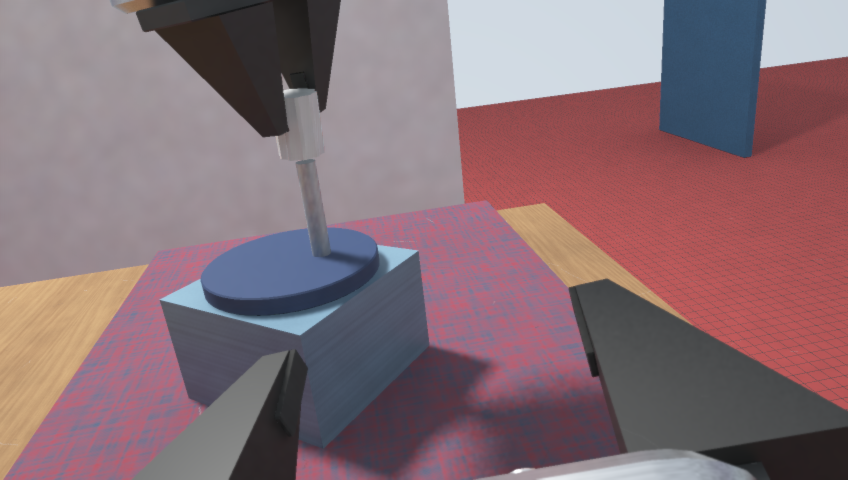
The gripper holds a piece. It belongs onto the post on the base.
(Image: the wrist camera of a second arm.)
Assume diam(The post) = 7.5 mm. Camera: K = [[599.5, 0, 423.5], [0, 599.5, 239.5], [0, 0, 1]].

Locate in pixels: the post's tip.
(305, 161)
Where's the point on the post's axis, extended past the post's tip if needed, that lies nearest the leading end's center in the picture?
(303, 154)
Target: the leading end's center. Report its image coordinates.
(302, 153)
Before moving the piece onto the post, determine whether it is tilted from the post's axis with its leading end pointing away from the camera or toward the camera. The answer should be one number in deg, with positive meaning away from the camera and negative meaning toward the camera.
5
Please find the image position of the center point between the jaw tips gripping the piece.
(296, 124)
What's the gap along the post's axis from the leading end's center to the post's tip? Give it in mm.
2.9 mm
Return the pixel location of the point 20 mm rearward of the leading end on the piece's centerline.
(293, 100)
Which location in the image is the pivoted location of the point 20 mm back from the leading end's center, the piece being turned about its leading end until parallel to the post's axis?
(292, 99)
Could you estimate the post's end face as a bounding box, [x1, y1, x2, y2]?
[295, 159, 315, 164]
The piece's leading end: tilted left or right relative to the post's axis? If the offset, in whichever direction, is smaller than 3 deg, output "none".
none
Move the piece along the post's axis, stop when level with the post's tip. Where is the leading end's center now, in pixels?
(303, 161)
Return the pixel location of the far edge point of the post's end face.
(304, 159)
